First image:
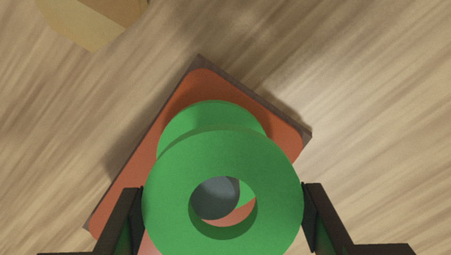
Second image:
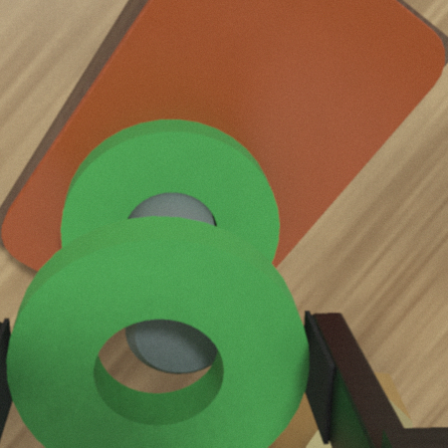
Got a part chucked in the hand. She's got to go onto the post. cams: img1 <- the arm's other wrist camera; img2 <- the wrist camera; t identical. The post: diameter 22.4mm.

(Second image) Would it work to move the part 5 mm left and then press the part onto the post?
No. That move goes the wrong way. Move the part 5 mm right. Then push it straight on.
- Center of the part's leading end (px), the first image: [222, 197]
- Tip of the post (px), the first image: [209, 194]
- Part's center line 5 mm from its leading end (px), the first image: [222, 203]
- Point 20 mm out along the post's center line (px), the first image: [206, 219]
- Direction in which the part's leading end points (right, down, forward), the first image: [-0.01, -0.25, 0.97]
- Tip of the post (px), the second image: [181, 335]
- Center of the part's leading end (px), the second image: [157, 344]
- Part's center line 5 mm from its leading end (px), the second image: [158, 359]
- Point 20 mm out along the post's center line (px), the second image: [189, 403]
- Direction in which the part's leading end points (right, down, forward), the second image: [-0.03, -0.42, 0.91]
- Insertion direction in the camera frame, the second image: [-0.04, -0.43, 0.90]
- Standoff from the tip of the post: 3 mm
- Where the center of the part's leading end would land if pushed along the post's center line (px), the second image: [157, 336]
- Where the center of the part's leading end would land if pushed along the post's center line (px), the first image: [222, 194]
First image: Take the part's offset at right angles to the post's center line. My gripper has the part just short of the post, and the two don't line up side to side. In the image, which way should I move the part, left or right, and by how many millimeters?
Left, 5 mm
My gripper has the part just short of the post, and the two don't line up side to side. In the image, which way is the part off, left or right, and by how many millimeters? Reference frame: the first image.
Right, 5 mm
